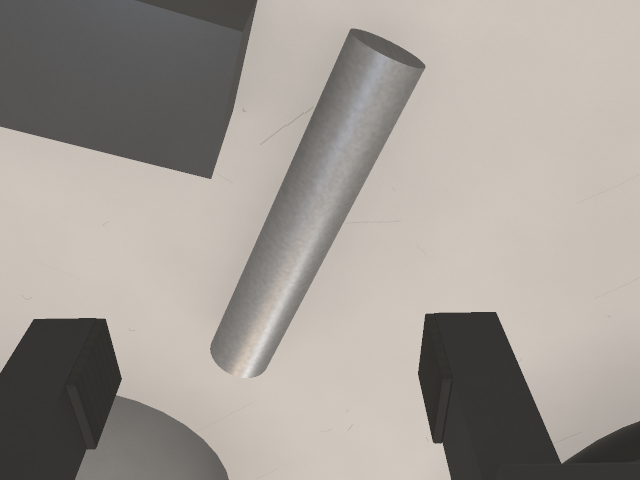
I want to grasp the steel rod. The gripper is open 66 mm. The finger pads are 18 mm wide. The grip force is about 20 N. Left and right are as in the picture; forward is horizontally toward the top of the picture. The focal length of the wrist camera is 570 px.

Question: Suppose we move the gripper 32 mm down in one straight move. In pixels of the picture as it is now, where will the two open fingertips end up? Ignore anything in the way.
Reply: (149, 264) and (400, 260)

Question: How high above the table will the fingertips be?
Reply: 31 mm

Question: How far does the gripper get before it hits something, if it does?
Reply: All the way

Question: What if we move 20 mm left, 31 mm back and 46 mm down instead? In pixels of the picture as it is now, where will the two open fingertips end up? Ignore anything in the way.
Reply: (111, 319) and (323, 316)

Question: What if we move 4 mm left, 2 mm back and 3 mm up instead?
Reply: (94, 365) and (403, 360)

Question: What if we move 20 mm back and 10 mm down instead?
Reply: (141, 378) and (406, 374)
